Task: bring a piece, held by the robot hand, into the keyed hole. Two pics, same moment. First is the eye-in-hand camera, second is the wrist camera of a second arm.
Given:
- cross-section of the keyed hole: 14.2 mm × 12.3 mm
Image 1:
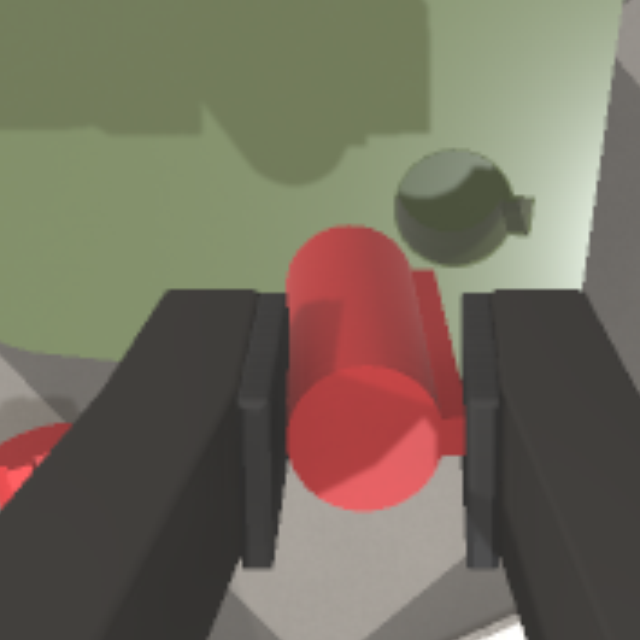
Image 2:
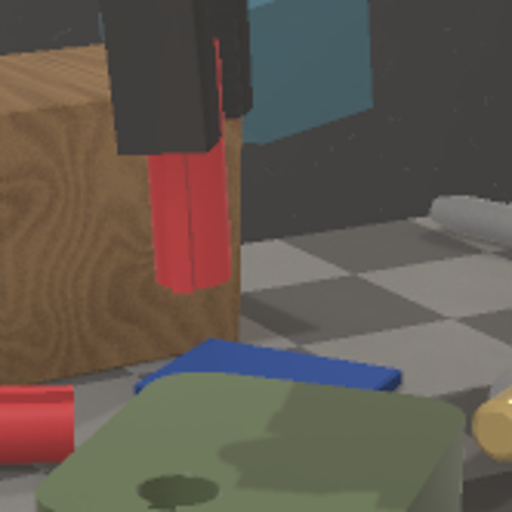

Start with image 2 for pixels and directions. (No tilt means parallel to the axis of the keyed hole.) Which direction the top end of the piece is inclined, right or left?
It is inclined to the left.
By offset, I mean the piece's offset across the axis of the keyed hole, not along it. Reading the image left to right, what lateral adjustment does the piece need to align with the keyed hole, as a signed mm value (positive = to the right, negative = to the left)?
-2.3 mm
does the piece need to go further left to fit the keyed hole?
yes
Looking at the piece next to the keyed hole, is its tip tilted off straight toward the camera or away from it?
Its tip is tilted off away from the camera.
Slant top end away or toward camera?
away
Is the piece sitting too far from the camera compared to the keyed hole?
Yes
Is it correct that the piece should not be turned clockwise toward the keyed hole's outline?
No
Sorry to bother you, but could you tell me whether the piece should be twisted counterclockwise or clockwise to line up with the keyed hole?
Clockwise
